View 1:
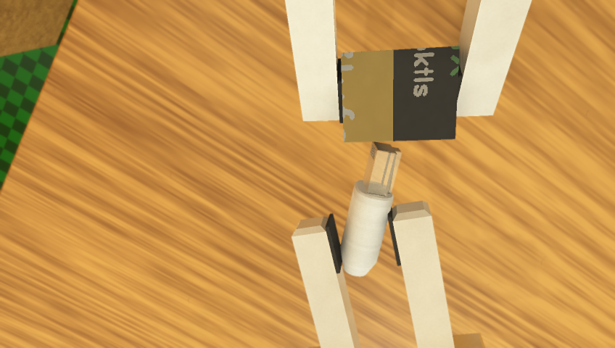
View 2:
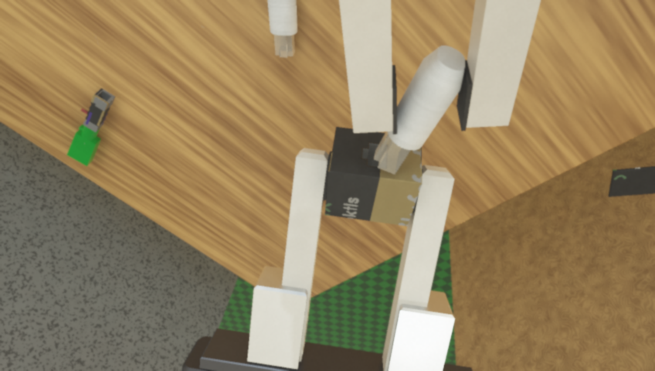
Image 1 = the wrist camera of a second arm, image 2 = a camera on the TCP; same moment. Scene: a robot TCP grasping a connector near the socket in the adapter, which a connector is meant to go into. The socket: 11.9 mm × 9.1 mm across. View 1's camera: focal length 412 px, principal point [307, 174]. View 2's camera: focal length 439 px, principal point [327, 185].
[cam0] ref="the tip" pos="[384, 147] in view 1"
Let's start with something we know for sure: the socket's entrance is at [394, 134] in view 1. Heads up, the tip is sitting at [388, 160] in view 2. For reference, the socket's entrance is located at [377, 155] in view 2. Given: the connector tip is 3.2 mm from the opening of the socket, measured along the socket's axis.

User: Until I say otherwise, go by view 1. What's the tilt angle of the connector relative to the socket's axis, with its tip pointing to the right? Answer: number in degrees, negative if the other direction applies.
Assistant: 14

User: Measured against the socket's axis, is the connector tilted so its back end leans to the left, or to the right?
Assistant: left

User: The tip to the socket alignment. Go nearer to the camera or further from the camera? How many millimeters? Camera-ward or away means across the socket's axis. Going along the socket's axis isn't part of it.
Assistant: further, 5.3 mm

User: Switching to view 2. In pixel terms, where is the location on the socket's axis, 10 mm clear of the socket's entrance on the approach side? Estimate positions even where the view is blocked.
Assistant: [381, 136]

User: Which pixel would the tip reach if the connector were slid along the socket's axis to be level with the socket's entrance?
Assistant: [386, 166]

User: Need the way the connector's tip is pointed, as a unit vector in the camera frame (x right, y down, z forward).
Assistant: [-0.29, 0.60, 0.75]

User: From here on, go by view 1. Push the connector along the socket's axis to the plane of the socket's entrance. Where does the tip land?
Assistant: [384, 137]

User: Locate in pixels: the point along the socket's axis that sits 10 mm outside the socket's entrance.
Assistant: [394, 162]

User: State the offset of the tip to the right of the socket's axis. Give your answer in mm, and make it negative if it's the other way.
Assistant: -3.4

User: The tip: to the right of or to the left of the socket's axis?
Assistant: left

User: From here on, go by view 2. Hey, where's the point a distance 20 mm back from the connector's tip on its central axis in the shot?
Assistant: [411, 122]

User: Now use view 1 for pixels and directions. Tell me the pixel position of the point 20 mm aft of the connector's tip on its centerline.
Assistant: [370, 201]
